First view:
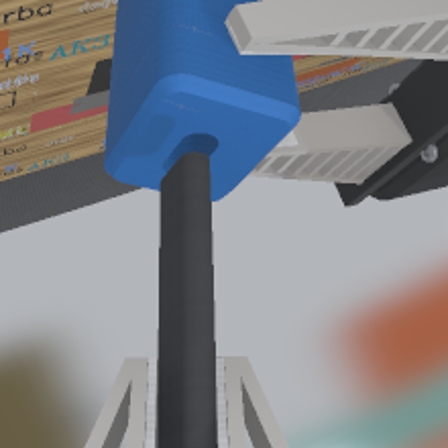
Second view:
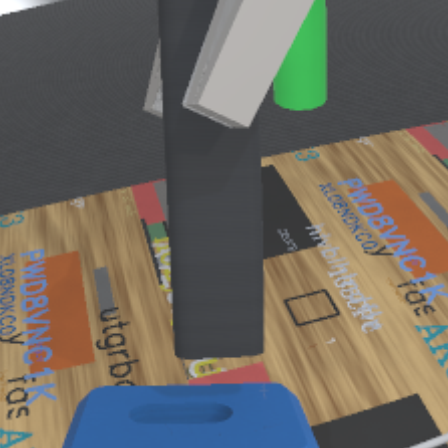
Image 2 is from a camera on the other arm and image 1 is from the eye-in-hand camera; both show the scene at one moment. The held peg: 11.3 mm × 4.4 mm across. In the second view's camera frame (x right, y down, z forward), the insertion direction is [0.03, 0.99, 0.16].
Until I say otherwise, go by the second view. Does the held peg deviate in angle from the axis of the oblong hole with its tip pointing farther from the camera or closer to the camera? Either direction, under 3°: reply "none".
none
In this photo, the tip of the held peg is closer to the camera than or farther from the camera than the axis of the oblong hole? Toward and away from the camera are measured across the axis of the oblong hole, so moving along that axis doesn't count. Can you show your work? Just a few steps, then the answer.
The second view: tip at (219, 351), oblong hole at (180, 413)
The first view: tip at (184, 172), oblong hole at (190, 155)
Let g be the gap along the axis, d the offset away from the second view's camera, and s the offset to the right in the second view
s ≈ 4.9 mm
In the second view it looks 7.6 mm out along the axis: 0.9 g + 0.43 d - 0.01 s = 7.6
In the first view it looks -0.8 mm across the axis (right is positive): -0.89 d + 0.45 s = -0.8
Solving: g = 6.9 mm, d = 3.4 mm
=> farther
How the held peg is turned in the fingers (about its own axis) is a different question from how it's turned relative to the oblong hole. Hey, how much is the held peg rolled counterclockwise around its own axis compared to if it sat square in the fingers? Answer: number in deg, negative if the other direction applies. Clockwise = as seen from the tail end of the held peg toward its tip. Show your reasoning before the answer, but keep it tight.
Across its tip, its midline runs from (175, 354) to (263, 349)
Square in the fingers, that would run from (179, 360) to (257, 343)
So it's rolled about 24° clockwise
=> -24
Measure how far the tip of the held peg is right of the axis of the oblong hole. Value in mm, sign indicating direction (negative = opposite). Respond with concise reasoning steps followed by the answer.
Tip at (219, 351), oblong hole at (180, 413)
Gap along the axis ≈ 6.8 mm
Pushed straight in, it lands at (219, 401)
Its miss has a component of 39.3 px right
Scale that way ≈ 7.95 px/mm
Offset = 39.3 / 7.95 = 4.9 mm
=> +4.9
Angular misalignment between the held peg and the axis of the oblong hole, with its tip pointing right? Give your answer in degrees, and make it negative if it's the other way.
+1
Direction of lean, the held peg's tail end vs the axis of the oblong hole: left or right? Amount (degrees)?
1° left
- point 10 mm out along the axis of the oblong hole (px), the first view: (190, 210)
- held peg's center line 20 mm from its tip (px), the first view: (185, 302)
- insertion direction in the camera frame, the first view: [0.01, -0.78, 0.62]
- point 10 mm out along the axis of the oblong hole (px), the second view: (178, 337)
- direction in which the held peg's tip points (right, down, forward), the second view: [0.05, 0.98, 0.17]
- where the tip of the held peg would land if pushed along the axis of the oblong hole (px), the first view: (184, 133)
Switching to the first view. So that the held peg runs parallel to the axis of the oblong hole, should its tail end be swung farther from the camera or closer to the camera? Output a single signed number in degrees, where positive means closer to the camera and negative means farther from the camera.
+1
